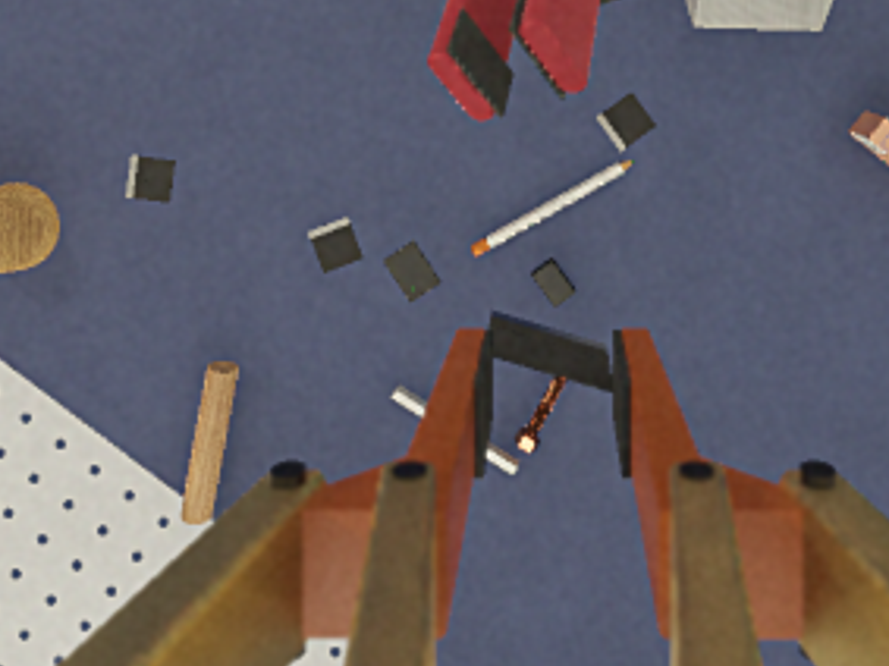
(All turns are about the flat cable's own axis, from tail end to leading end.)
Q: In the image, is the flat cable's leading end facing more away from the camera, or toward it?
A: away
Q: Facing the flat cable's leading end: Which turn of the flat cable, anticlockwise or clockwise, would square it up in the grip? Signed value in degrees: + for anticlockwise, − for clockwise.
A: -16.7
